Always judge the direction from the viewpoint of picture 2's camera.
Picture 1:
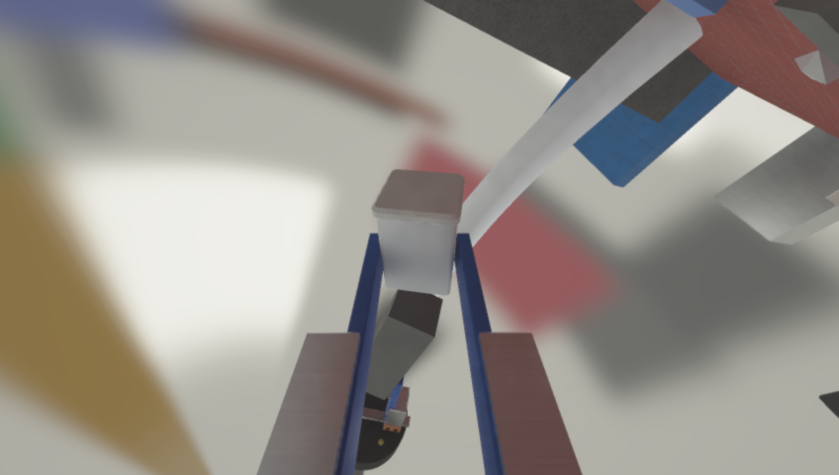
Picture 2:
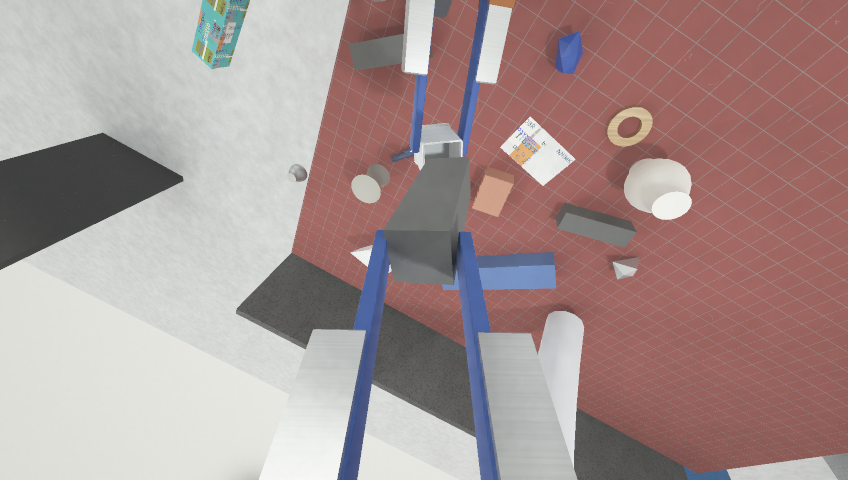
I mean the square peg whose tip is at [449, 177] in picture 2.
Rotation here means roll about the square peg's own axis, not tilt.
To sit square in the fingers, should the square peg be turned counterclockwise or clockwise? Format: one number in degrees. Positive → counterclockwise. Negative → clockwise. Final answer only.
-7
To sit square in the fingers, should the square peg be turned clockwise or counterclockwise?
Clockwise
